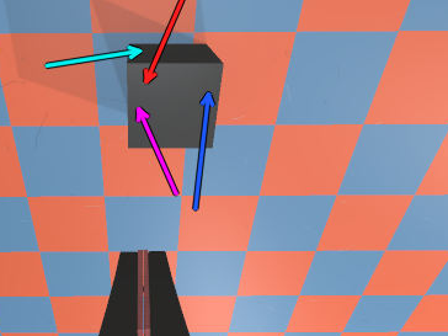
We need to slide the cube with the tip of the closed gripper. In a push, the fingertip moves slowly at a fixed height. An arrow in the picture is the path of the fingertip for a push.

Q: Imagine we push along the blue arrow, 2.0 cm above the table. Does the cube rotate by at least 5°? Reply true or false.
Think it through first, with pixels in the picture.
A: The push goes from (195, 208) to (208, 94).
In the picture, it goes mostly up.
The center of mass is at (169, 93).
The push's line passes right of the center of mass.
Pushing up, right of the center of mass, turns it counterclockwise.
Answer: true
